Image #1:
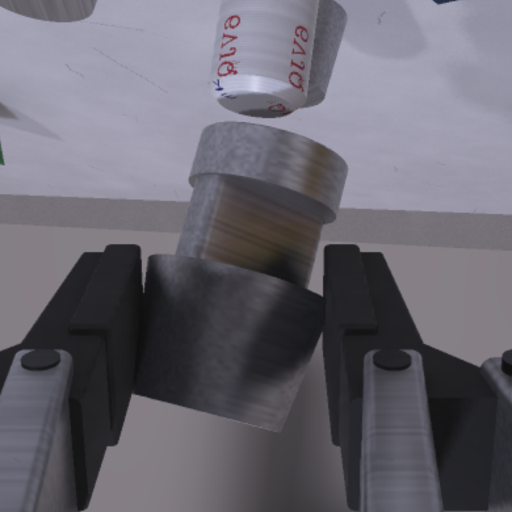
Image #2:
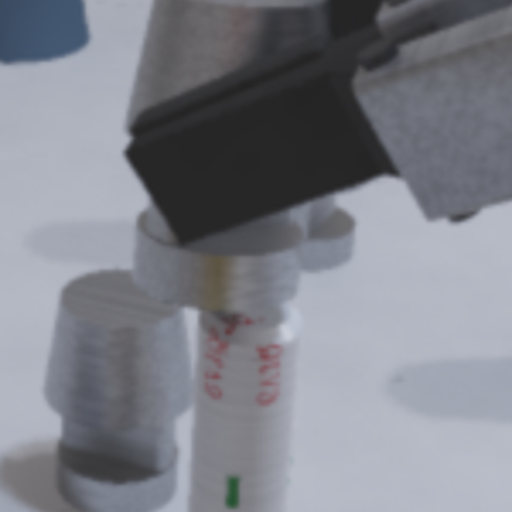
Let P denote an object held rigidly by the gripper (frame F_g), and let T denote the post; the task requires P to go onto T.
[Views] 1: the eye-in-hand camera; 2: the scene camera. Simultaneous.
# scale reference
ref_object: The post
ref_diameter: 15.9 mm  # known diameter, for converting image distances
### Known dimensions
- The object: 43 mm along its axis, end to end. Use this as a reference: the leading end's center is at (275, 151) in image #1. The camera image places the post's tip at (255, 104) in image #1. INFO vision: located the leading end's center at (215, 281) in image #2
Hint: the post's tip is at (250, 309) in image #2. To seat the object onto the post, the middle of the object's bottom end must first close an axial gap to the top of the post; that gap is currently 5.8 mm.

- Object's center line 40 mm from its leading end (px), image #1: (211, 391)
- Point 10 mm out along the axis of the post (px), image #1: (247, 164)
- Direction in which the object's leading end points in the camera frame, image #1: [0.25, -0.95, 0.21]
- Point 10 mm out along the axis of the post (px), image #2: (254, 250)
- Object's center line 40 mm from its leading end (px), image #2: (240, 12)
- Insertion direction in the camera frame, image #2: [-0.03, 0.88, 0.48]
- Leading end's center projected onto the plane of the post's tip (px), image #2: (213, 315)
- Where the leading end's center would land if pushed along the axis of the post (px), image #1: (279, 117)
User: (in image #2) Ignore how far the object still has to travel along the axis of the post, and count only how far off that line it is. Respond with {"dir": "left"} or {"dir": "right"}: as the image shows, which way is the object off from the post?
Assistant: {"dir": "left"}
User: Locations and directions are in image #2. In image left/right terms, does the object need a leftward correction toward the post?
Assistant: No
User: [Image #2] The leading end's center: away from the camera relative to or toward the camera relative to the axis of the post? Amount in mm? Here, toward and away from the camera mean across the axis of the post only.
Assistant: Toward, 2.6 mm
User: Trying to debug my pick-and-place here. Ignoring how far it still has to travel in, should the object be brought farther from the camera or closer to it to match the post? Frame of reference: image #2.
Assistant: Farther
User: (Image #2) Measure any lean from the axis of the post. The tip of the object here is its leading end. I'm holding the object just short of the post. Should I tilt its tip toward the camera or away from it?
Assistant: Away from the camera.
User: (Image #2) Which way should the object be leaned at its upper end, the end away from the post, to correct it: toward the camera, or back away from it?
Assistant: Toward the camera
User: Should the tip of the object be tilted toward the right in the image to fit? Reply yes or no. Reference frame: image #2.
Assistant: yes
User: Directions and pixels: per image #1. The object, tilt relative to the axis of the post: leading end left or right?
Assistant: Right
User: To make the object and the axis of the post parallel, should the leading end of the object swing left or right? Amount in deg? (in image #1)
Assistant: Left, 7 deg
